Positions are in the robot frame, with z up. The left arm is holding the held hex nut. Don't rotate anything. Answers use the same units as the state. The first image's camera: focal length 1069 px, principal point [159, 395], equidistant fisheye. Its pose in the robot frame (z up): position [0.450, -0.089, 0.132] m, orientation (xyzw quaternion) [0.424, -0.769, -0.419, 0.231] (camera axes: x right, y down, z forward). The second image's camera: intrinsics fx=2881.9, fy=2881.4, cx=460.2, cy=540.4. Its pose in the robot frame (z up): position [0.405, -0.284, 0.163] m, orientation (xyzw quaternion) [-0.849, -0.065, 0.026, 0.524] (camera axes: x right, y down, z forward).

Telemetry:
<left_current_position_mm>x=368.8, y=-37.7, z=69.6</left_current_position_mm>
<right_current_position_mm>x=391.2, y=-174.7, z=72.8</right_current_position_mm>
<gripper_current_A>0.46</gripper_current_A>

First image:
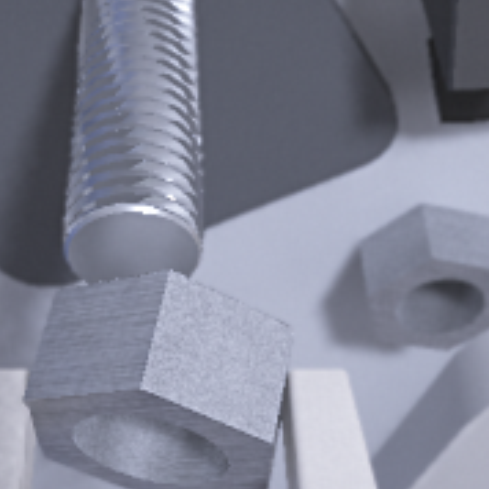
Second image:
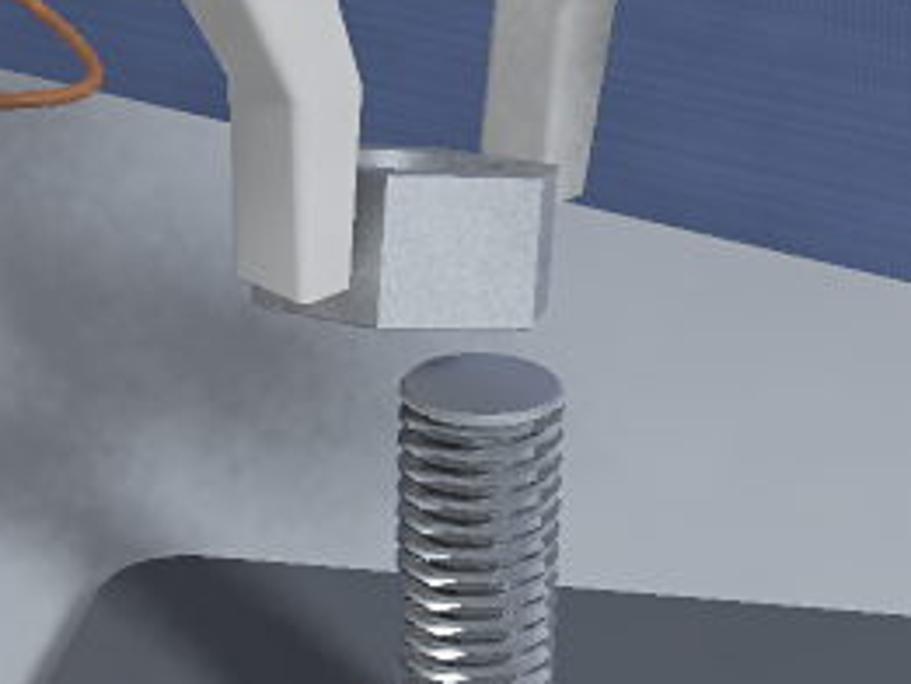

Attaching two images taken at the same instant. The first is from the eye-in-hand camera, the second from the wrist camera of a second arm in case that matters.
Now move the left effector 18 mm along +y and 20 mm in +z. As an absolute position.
x=368.8, y=-19.7, z=89.6
